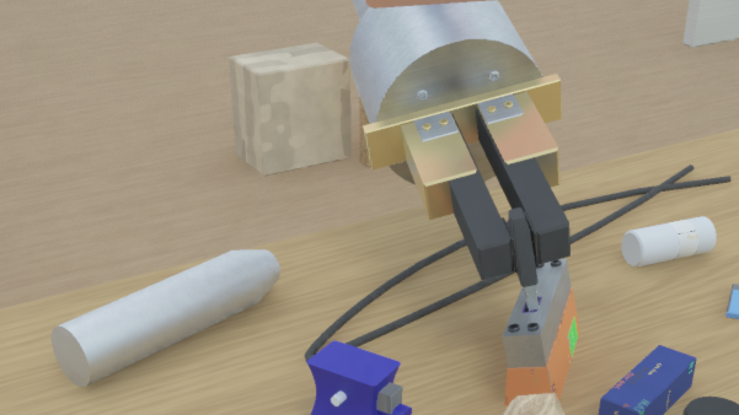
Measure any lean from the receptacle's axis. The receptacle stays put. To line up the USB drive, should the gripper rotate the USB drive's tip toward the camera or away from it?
Rotate the tip 3° toward the camera.

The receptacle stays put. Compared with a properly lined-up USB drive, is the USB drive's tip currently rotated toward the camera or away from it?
The tip is rotated 3° away from the camera.

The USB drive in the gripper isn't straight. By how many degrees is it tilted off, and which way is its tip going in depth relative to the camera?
3°, tip away from the camera

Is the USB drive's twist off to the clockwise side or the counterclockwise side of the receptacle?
counterclockwise
